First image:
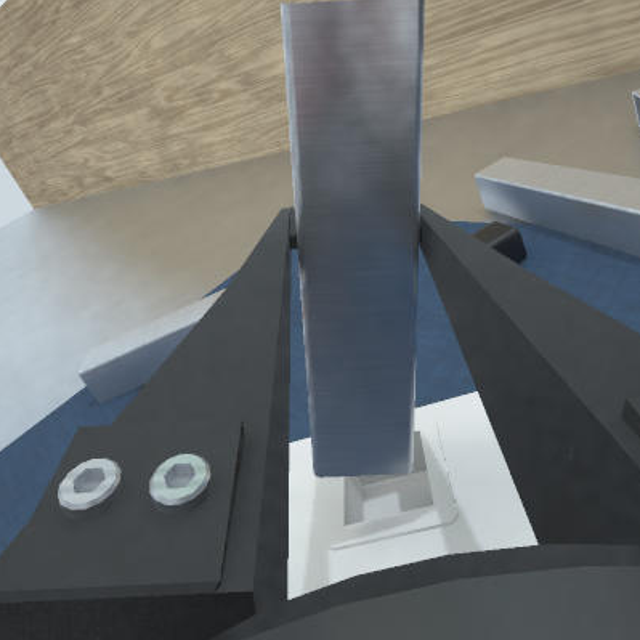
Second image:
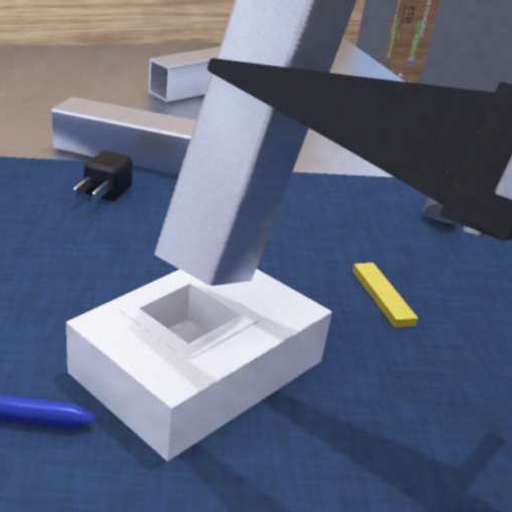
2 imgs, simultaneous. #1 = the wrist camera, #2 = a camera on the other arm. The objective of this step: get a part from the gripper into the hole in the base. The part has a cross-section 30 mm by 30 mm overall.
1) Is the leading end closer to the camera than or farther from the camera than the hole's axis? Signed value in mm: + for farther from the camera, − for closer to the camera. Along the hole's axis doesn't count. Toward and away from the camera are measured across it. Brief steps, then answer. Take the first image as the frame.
The first image: leading end at (358, 436), hole at (384, 475)
The second image: leading end at (203, 267), hole at (189, 311)
Let g be the gap along the axis, d the offset away from the first image's camera, and s the offset to the right in the first image
s ≈ -1.8 mm
In the first image it looks 13.3 mm out along the axis: 0.68 g + 0.73 d = 13.3
In the second image it looks 3.9 mm across the axis (right is positive): -0.91 d + 0.41 s = 3.9
Solving: g = 25.0 mm, d = -5.1 mm
Final answer: -5.1
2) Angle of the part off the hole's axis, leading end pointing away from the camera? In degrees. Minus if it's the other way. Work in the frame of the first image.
6
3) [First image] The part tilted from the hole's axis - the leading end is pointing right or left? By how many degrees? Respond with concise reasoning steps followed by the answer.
Leading end at (358, 436)
50 mm back along its center line: (355, 303)
If it were straight, that would be at (296, 313)
The difference has a component of 56.2 px right
At about 3.44 px/mm, that's 56.2 / 3.44 = 16.3 mm
Its top leans asin(16.3 / 50) = 19° that way, so its leading end points left
Final answer: left, 19°
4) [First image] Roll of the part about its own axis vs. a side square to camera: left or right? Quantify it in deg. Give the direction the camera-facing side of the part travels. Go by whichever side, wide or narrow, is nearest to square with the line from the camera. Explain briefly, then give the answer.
Across its leading end, its midline runs from (312, 438) to (405, 433)
Square to the camera, that would run from (312, 435) to (405, 436)
So it's rolled about 5° right
Final answer: right, 5°
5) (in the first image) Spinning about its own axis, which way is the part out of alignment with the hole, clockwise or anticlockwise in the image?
It's out anticlockwise.
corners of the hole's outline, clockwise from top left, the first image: (343, 450), (419, 430), (433, 505), (344, 525)
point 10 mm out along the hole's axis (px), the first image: (374, 454)
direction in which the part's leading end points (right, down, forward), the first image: [0.06, 0.93, 0.36]
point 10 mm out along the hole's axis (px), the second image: (191, 292)
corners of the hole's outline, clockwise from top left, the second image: (138, 308), (190, 283), (241, 315), (188, 343)
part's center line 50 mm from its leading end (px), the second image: (245, 144)
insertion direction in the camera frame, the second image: [-0.01, 0.84, 0.55]
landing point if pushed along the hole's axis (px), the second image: (198, 317)
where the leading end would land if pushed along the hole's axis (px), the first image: (385, 488)
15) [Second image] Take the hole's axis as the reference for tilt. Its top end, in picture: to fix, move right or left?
left
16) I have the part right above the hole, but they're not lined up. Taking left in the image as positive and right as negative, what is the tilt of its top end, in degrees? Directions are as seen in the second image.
-13°
